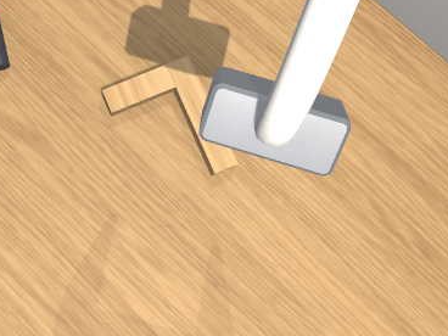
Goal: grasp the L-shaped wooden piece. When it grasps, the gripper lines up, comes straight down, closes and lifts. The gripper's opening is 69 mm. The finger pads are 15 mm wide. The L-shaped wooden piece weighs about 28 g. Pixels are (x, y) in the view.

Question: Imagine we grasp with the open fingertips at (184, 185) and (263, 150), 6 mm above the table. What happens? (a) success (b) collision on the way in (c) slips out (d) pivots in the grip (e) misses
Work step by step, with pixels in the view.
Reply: Way in: clear.
The fingers overlap it by 10 mm from their tips.
Width at the pads: 19 mm
Once gripped, the pads press on it head-on.
Weight: about 28 g
Center of mass: (176, 106), 60 mm horizontally from the middle of where it's gripped
The pads can hold that.
Answer: a
